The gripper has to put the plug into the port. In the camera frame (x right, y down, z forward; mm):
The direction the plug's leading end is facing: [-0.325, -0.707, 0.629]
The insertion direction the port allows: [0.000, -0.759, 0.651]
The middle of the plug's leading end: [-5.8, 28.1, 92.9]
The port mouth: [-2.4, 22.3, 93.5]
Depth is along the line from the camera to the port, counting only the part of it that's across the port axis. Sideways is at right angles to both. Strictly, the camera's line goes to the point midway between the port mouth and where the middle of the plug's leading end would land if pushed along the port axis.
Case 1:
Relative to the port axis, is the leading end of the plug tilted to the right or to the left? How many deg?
Left, 19 degrees
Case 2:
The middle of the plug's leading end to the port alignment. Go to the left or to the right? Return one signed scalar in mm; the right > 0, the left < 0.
3.2
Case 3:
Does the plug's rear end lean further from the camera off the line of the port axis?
No
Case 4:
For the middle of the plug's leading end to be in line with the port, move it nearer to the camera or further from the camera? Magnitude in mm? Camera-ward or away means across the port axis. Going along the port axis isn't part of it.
Nearer, 3.4 mm
